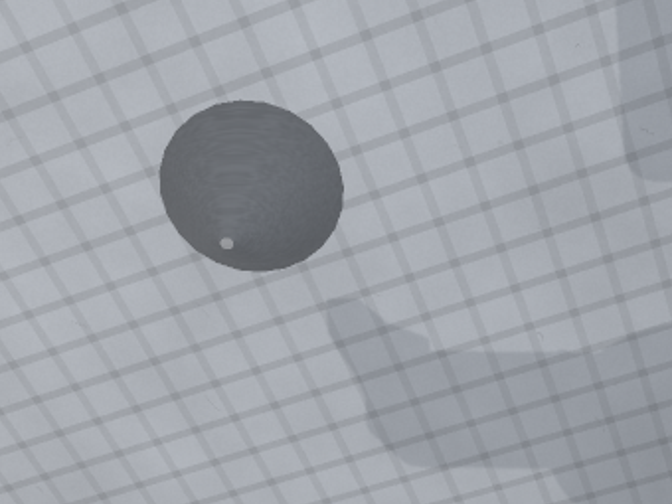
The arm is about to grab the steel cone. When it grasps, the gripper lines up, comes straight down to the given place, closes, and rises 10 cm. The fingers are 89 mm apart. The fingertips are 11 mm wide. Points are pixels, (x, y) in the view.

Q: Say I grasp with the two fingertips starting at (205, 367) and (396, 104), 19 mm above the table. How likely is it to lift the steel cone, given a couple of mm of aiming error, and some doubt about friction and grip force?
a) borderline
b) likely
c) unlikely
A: c
